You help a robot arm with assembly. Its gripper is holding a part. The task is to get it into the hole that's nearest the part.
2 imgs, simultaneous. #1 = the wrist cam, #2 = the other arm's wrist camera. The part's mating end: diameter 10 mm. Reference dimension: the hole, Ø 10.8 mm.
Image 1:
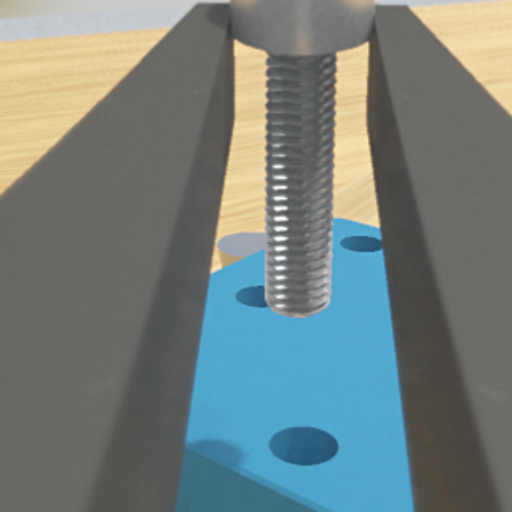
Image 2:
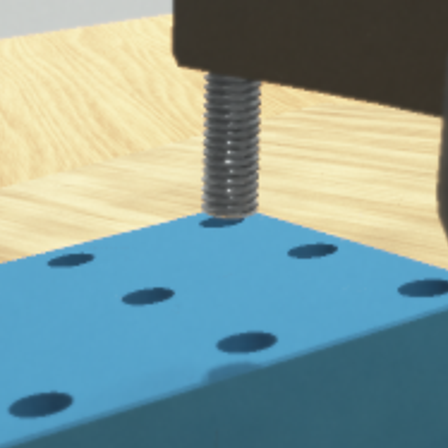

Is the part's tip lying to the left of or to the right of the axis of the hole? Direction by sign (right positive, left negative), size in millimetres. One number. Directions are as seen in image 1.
-1.6

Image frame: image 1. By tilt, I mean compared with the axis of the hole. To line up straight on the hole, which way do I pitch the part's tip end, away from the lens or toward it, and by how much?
Toward the lens, 9°

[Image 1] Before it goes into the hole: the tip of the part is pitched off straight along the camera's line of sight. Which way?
Away from the lens
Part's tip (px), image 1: (297, 300)
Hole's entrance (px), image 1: (303, 445)
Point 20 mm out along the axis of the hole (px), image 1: (307, 326)
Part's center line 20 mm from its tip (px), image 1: (299, 179)
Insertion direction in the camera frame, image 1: [-0.02, 0.97, 0.23]
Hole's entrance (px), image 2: (246, 342)
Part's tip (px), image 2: (229, 210)
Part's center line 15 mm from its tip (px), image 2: (231, 125)
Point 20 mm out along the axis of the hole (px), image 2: (233, 232)
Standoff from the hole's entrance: 24.4 mm
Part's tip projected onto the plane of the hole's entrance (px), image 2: (246, 345)
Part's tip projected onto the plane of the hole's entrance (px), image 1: (293, 447)
